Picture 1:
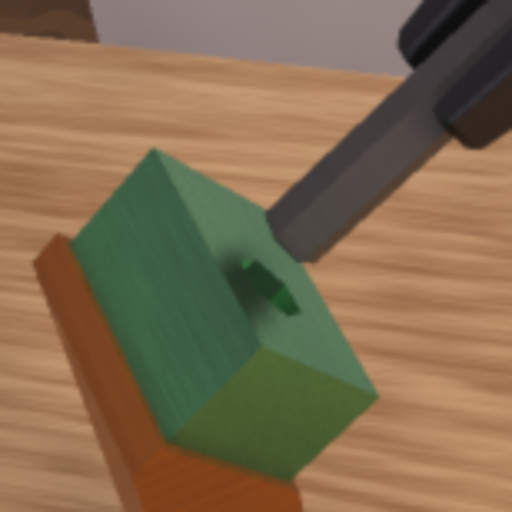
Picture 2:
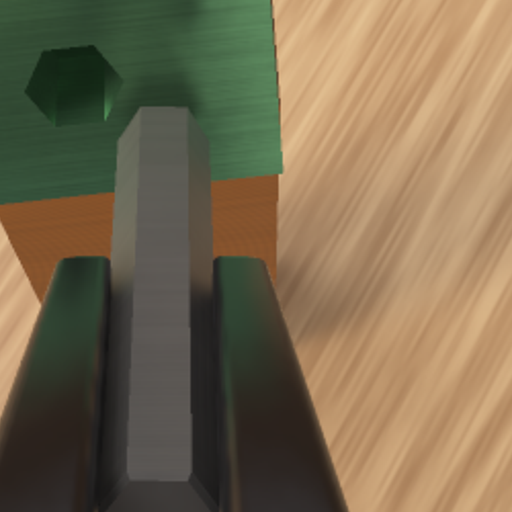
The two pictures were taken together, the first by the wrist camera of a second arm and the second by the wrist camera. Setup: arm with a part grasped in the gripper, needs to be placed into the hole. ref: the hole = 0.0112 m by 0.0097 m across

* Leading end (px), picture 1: (287, 240)
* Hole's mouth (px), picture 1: (271, 287)
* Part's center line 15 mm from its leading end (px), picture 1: (365, 169)
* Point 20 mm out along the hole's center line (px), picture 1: (373, 182)
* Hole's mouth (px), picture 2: (74, 86)
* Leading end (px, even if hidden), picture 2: (163, 138)
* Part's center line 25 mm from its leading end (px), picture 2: (161, 274)
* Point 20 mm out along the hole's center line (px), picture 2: (71, 180)
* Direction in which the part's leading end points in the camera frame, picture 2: [0.00, -0.53, 0.85]
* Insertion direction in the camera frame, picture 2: [-0.05, -0.50, 0.86]
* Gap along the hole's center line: 3.0 mm
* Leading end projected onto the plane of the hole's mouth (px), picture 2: (162, 125)
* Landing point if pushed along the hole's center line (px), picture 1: (273, 255)
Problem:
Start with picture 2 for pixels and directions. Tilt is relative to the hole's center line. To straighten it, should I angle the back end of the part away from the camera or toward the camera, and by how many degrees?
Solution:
Toward the camera, 2 degrees
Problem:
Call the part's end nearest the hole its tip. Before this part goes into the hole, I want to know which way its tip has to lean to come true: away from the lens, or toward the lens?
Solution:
Away from the lens
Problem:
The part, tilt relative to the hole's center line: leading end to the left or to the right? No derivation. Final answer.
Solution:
Right
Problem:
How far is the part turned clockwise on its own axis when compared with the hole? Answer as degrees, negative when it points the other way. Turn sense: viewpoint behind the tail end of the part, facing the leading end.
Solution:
7
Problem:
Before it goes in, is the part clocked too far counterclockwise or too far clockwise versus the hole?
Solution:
clockwise
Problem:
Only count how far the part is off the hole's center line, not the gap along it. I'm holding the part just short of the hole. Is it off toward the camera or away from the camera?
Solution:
It's off away from the camera.
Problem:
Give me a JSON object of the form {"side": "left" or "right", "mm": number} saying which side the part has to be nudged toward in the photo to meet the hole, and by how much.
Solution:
{"side": "left", "mm": 9.8}
